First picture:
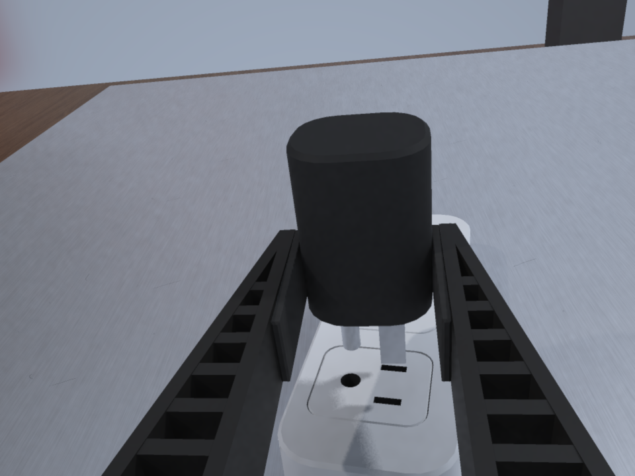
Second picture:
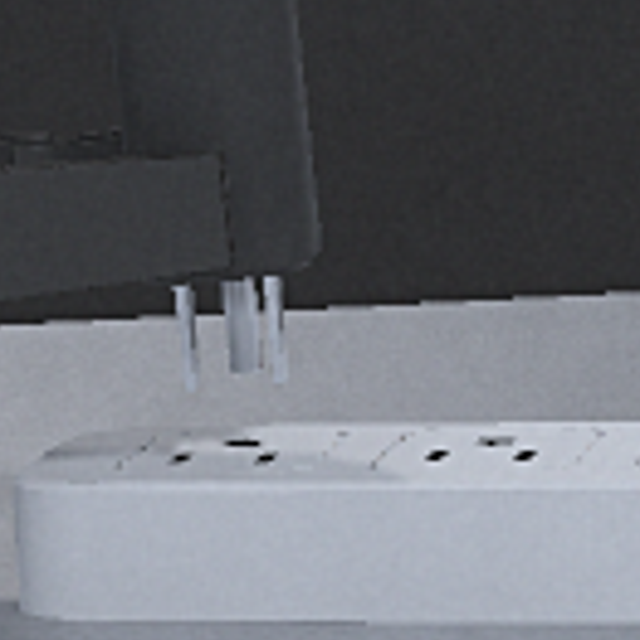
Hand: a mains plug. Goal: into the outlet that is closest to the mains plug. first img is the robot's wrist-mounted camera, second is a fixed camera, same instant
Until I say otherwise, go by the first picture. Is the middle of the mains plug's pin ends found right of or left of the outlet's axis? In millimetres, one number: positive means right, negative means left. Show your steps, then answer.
Tip at (374, 345), outlet at (371, 382)
Gap along the axis ≈ 10.7 mm
Pushed straight in, it lands at (375, 376)
Its miss has a component of 4.5 px right
Scale that way ≈ 3.68 px/mm
Offset = 4.5 / 3.68 = 1.2 mm
Answer: 1.2
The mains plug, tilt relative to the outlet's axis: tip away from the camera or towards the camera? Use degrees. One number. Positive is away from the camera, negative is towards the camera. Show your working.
If it were straight, the mains plug would be seen about 51° from end-on
It's seen about 48° from end-on
Its top leans 51 - 48 = 3° towards the camera, so its tip points away from the camera
Answer: 3
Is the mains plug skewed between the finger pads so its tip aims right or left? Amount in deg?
0°
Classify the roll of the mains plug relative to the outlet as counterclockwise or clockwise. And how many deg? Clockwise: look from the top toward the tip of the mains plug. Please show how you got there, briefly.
Across its tip, its midline runs from (343, 346) to (405, 345)
Matched to the outlet, that would run from (343, 343) to (405, 348)
So it's rolled about 8° counterclockwise
Answer: 8° counterclockwise
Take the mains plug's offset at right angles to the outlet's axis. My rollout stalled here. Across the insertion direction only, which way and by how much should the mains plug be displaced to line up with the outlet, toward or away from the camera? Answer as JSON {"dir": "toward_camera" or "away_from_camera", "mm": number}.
{"dir": "toward_camera", "mm": 2.1}
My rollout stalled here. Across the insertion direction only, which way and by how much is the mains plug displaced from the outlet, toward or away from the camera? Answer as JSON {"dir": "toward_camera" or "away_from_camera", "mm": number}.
{"dir": "away_from_camera", "mm": 2.1}
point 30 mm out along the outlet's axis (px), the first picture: (365, 289)
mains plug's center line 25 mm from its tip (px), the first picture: (368, 267)
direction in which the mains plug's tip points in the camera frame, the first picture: [0.11, 0.85, 0.51]
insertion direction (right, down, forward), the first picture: [0.09, 0.88, 0.47]
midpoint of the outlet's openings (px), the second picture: (232, 451)
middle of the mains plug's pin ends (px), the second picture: (242, 379)
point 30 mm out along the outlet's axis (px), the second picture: (219, 247)
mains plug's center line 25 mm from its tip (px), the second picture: (223, 208)
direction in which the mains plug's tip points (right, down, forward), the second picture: [0.12, 0.98, 0.13]
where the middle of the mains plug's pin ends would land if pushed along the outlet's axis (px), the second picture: (246, 452)
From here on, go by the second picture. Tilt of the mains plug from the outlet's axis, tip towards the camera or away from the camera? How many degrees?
1° towards
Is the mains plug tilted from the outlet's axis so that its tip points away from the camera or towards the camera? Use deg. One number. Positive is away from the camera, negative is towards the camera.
-1
